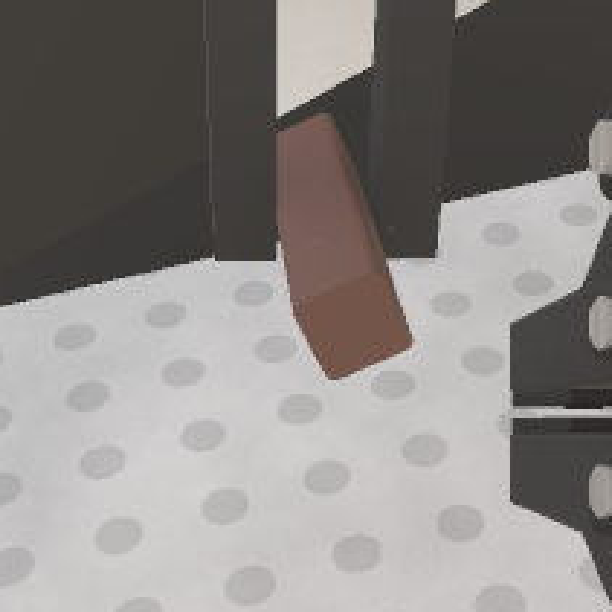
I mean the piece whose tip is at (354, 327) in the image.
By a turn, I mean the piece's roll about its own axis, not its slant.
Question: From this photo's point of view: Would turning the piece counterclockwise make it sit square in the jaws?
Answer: no
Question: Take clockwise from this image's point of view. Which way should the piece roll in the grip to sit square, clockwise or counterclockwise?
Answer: clockwise
